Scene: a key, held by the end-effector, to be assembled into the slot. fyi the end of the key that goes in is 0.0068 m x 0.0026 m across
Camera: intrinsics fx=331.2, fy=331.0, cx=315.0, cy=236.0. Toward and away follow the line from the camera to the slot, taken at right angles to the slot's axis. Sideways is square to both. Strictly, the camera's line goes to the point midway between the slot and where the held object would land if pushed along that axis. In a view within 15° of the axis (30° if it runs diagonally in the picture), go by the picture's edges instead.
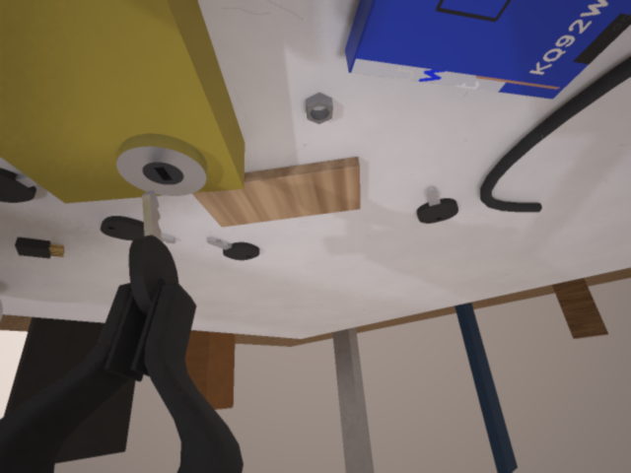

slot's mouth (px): (163, 174)
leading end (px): (150, 192)
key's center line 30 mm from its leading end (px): (156, 276)
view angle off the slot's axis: 56°
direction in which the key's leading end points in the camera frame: [-0.25, -0.89, 0.37]
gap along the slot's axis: 0.0055 m
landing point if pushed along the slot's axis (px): (152, 179)

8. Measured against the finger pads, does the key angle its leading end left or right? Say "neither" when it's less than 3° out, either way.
left

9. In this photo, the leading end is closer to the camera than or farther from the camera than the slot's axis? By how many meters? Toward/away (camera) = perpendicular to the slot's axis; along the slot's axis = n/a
farther, 0.0043 m

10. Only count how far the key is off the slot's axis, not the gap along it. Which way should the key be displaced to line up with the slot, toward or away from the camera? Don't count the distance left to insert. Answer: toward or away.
toward

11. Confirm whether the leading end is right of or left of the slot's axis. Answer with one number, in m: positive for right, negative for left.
-0.0030

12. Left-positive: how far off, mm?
3.0 mm
